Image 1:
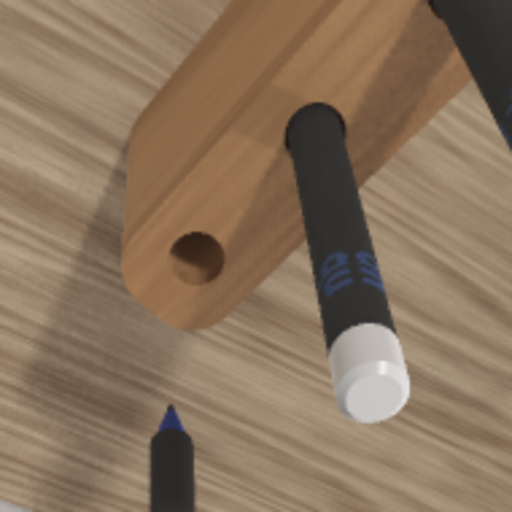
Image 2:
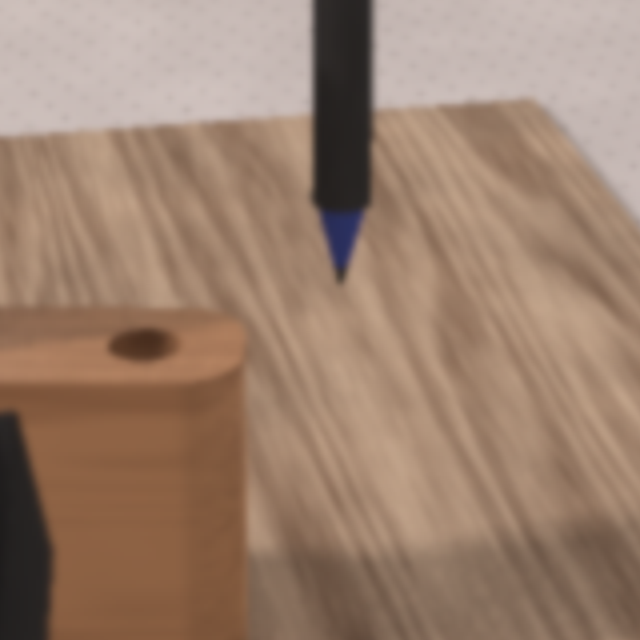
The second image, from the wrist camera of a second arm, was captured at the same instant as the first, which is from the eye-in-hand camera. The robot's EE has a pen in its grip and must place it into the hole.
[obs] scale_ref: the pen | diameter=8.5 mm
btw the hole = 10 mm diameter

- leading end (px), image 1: (170, 405)
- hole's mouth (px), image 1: (196, 259)
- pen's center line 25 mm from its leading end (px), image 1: (172, 490)
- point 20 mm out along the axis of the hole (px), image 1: (198, 322)
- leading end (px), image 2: (340, 283)
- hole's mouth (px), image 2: (145, 345)
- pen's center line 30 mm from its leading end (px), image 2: (342, 83)
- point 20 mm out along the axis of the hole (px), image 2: (141, 208)
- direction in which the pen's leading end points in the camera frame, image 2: [-0.04, 0.94, 0.35]
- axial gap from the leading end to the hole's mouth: 1.7 mm
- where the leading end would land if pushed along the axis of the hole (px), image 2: (340, 294)
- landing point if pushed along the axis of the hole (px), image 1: (170, 400)

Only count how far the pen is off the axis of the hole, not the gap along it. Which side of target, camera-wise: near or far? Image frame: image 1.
Far.

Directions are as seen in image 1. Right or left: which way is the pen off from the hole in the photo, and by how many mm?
Left, 5.3 mm

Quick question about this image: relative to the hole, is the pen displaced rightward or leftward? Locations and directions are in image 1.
It's displaced leftward.

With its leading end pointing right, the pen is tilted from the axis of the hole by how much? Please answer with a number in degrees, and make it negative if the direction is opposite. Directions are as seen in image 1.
-0.6

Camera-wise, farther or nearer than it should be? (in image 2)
Farther

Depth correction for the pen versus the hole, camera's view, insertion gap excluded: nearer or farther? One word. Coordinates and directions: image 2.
nearer

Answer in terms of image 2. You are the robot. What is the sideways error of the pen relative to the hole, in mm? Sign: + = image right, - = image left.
+26.8 mm
